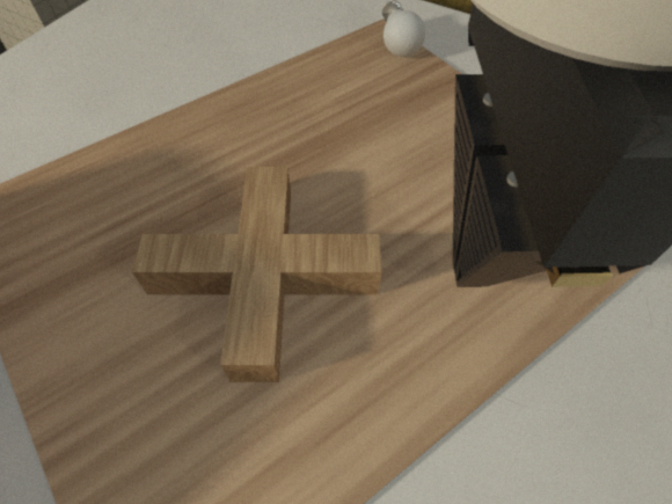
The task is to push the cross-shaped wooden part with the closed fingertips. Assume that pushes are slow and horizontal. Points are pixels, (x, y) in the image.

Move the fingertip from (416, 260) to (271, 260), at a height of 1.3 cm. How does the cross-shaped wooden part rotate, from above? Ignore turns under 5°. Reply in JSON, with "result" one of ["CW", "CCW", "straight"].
{"result": "straight"}
